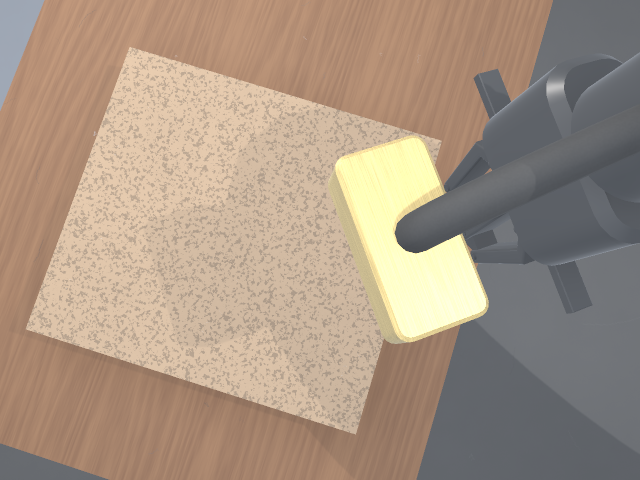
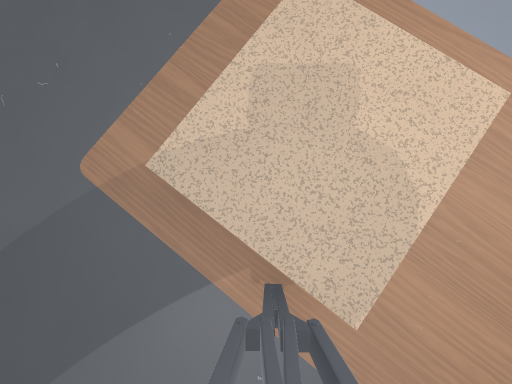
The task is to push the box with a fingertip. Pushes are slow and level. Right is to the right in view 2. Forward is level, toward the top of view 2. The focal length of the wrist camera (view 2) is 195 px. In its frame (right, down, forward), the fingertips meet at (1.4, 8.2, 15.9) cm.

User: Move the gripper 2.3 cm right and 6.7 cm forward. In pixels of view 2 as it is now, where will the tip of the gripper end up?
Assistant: (298, 210)

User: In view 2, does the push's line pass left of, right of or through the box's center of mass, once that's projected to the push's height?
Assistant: Through it

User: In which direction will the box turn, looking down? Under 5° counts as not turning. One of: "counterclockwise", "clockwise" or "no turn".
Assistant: no turn
